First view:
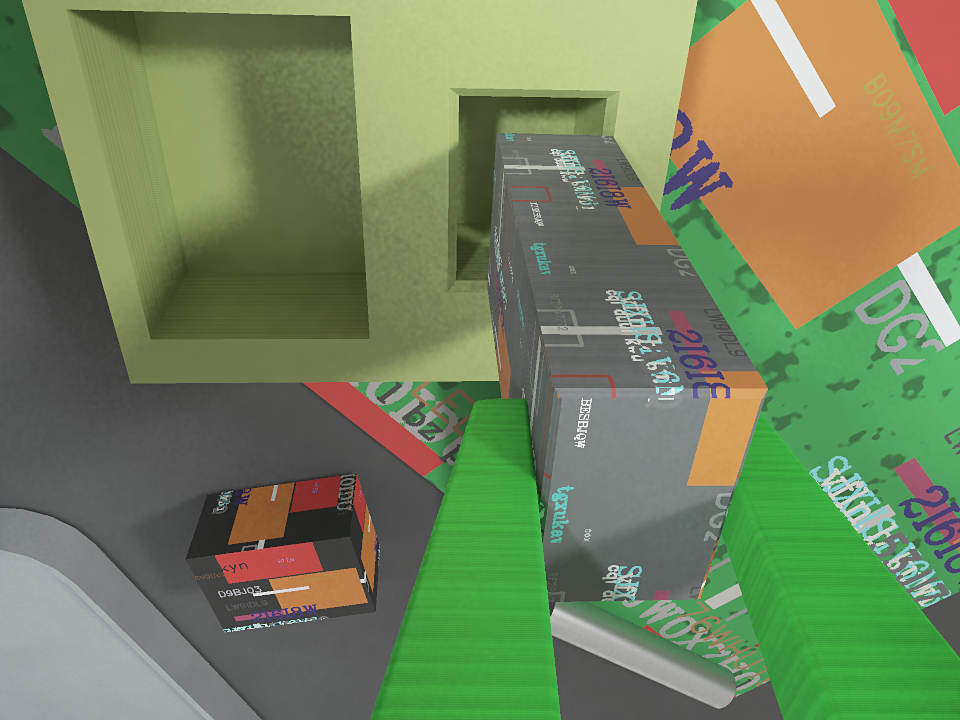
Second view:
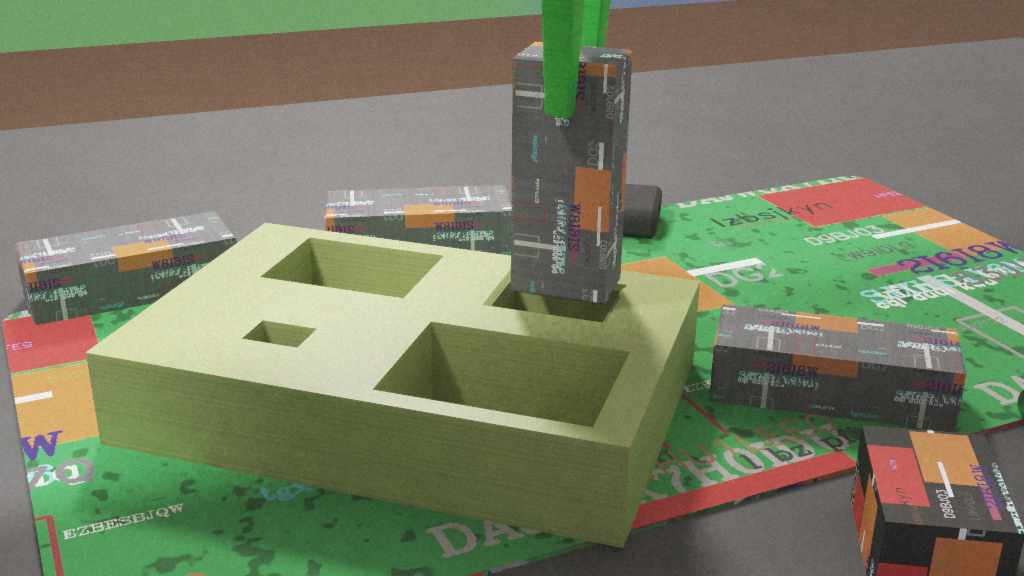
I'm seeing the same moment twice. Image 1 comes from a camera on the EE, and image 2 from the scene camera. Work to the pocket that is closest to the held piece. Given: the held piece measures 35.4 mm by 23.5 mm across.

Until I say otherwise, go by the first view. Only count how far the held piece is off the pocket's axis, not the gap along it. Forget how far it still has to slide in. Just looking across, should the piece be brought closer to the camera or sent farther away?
closer
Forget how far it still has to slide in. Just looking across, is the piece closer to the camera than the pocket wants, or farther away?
farther away
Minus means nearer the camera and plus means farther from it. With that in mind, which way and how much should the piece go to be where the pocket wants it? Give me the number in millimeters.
-3.8 mm
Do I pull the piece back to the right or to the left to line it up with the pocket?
left
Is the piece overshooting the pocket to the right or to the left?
right
